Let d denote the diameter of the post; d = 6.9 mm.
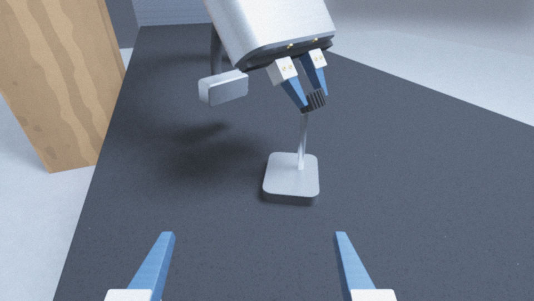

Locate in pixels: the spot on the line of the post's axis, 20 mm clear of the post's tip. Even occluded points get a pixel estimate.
[306, 94]

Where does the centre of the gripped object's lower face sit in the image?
[314, 107]

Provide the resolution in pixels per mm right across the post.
1.1

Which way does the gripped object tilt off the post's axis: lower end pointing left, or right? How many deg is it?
27 degrees right

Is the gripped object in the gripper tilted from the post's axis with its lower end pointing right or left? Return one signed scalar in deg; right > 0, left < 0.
27

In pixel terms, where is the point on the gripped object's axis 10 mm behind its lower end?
[310, 97]

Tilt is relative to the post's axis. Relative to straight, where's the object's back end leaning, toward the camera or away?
It's leaning away from the camera.

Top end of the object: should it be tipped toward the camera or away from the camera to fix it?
toward

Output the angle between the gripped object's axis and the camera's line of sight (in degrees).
83

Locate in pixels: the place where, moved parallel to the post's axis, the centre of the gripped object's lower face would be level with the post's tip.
[313, 115]

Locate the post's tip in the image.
[304, 114]

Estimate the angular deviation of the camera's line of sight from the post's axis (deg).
65

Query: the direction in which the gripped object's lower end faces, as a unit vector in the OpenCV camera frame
[0.40, 0.89, 0.19]

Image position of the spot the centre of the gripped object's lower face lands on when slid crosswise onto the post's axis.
[305, 106]

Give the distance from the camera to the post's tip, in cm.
24.1 cm

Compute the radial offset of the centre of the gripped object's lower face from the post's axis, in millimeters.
8.9
